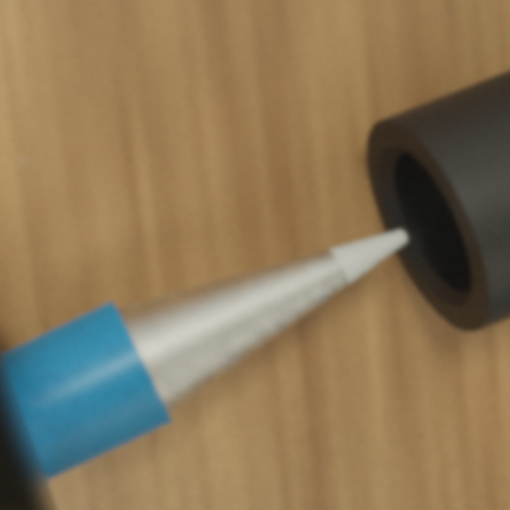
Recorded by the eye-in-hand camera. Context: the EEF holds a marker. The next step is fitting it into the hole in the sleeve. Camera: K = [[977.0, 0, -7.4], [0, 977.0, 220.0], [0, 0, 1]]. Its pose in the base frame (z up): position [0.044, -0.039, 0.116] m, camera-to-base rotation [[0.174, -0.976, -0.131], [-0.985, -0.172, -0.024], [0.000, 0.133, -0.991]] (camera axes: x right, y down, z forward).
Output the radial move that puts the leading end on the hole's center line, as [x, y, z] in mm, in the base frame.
[0.0, 0.0, -0.9]
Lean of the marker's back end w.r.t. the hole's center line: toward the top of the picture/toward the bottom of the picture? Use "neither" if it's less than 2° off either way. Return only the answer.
down
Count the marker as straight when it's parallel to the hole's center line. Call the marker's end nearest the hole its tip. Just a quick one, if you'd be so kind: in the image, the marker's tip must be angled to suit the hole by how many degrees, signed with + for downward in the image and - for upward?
+4.7°
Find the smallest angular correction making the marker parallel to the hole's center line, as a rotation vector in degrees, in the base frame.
[0, 0, -5]
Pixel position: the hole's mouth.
(422, 225)
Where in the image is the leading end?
(403, 235)
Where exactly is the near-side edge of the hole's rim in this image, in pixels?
(449, 215)
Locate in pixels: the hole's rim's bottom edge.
(454, 296)
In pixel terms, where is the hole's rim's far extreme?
(399, 234)
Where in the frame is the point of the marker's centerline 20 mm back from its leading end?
(231, 317)
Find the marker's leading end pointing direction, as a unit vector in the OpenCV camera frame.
[0.90, -0.44, -0.06]
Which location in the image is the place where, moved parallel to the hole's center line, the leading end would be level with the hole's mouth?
(426, 227)
